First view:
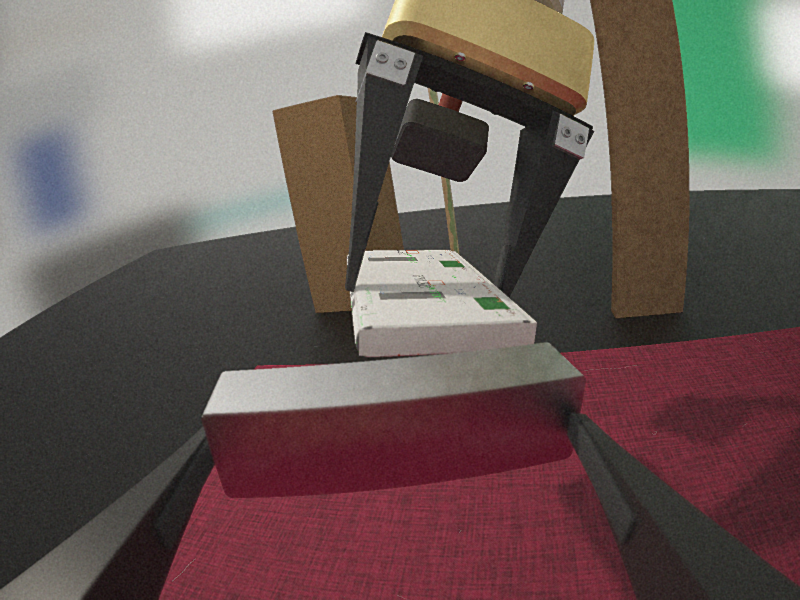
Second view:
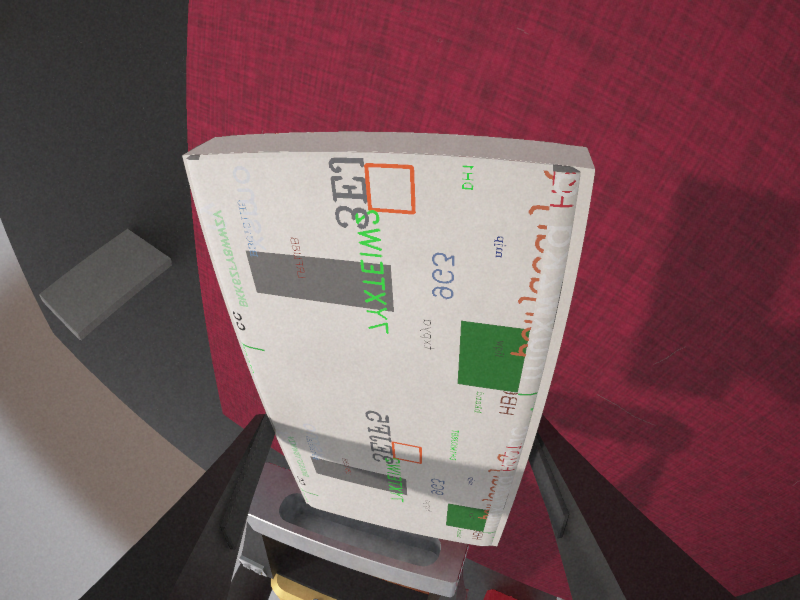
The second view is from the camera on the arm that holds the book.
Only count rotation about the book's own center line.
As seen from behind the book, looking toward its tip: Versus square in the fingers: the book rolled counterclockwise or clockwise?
Clockwise

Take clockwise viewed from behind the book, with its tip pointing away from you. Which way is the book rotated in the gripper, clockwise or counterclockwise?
Clockwise

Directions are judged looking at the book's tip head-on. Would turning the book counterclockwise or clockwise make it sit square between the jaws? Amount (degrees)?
17 degrees clockwise

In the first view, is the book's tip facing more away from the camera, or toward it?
Toward

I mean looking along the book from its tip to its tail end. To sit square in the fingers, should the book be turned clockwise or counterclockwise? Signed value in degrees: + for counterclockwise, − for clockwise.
-17
